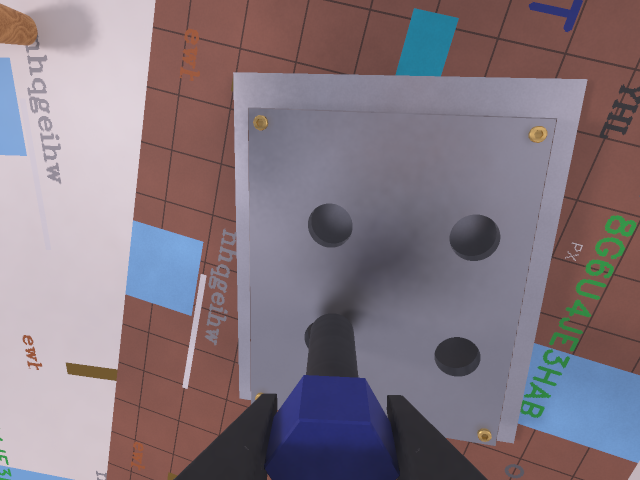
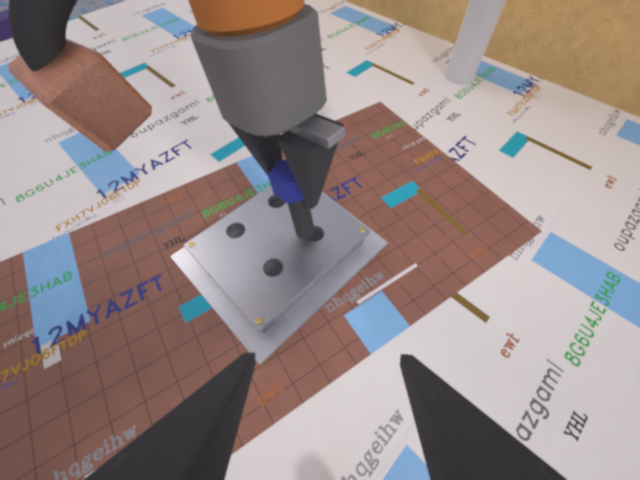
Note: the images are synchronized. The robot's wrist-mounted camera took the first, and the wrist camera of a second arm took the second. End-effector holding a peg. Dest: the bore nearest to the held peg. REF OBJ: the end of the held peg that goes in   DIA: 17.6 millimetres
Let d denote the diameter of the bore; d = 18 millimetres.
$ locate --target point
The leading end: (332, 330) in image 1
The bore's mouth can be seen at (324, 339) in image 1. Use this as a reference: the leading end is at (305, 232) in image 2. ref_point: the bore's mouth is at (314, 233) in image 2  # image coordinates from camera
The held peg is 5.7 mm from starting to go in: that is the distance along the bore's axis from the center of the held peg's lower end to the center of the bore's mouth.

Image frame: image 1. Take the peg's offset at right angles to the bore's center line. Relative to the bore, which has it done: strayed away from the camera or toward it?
toward

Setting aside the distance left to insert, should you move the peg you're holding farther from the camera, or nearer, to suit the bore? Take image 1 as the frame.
Farther

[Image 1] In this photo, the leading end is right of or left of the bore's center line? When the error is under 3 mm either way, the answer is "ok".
ok

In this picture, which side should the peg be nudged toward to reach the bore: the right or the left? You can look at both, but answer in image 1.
It should be nudged toward the left.

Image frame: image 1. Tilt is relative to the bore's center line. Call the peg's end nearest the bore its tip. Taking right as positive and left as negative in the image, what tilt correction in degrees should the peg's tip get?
9°

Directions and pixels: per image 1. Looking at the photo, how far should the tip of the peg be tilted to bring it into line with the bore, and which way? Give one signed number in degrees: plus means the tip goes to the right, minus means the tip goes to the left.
9°

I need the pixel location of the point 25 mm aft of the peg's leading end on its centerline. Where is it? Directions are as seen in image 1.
(332, 365)

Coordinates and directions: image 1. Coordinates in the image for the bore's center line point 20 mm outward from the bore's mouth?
(315, 365)

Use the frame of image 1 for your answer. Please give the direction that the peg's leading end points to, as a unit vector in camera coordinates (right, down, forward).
[0.02, -0.27, 0.96]

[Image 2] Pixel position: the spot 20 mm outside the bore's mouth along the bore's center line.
(314, 221)

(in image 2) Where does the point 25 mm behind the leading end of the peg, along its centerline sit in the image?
(301, 213)

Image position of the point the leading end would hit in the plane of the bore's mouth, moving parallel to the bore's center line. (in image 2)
(305, 236)

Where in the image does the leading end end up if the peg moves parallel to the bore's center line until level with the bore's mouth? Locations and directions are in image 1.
(334, 324)

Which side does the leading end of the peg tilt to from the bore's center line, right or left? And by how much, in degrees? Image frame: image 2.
6 degrees right

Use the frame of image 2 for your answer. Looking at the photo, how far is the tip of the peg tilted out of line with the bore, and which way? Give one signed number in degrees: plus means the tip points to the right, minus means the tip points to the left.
6°

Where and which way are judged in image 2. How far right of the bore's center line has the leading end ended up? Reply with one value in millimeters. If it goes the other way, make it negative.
-8.3
